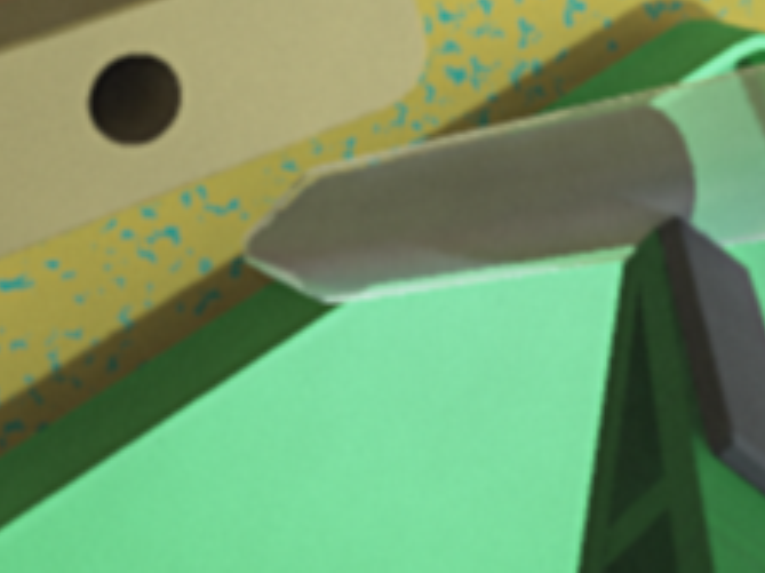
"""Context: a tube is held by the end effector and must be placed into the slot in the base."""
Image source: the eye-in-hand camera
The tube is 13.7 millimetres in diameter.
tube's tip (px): (253, 247)
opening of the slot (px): (135, 99)
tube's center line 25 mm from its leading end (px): (419, 216)
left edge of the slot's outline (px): (87, 103)
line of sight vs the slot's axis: 14.7°
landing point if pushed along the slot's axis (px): (135, 119)
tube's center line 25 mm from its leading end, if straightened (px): (320, 320)

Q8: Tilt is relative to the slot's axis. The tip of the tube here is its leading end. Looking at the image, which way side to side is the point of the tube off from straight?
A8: Left

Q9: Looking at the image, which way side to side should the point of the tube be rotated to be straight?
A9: Right

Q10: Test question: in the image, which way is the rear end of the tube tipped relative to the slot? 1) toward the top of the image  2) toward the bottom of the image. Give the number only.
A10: 1

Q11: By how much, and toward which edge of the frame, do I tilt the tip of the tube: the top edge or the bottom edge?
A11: 17.3° toward the top edge

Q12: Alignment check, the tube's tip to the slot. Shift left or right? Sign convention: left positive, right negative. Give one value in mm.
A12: 0.0

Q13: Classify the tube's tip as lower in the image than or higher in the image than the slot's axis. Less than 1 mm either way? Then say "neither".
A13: lower
